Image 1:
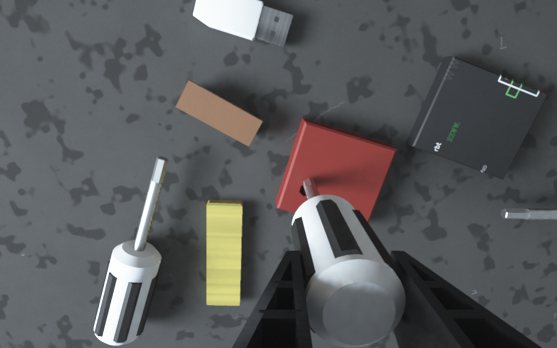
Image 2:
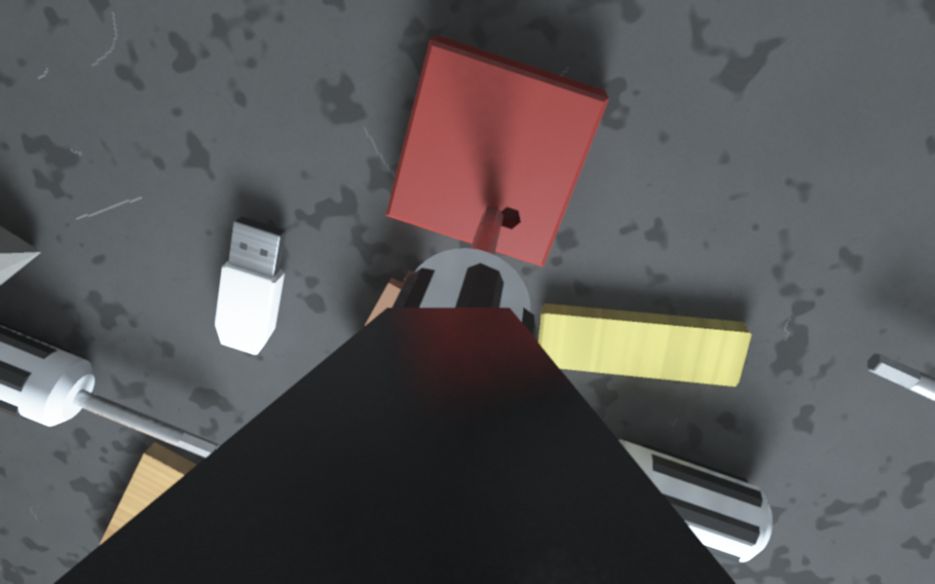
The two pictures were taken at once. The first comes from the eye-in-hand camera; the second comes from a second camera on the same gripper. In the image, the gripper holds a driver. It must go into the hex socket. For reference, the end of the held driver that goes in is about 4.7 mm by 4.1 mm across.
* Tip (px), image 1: (308, 183)
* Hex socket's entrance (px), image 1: (305, 190)
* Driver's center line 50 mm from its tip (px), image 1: (328, 234)
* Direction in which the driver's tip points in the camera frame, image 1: [-0.03, -0.26, 0.97]
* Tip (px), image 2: (492, 215)
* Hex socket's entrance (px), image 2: (509, 218)
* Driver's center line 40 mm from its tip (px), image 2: (470, 294)
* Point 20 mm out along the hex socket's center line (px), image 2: (502, 252)
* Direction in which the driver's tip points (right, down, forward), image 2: [0.13, -0.43, 0.90]
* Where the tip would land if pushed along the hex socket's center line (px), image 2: (493, 213)
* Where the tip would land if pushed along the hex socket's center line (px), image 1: (308, 182)
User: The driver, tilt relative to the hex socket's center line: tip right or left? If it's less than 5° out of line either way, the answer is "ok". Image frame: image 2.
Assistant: ok
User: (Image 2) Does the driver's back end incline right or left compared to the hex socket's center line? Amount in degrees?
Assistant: 0°
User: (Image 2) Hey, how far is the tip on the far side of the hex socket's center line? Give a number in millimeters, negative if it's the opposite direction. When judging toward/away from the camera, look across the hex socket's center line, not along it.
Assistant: -0.3
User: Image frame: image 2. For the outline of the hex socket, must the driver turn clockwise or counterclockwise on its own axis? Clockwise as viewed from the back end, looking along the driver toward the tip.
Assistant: Clockwise
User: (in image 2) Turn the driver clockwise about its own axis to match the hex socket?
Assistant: Yes
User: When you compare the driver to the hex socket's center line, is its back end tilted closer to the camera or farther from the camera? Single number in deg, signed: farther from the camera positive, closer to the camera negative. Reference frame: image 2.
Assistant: 0
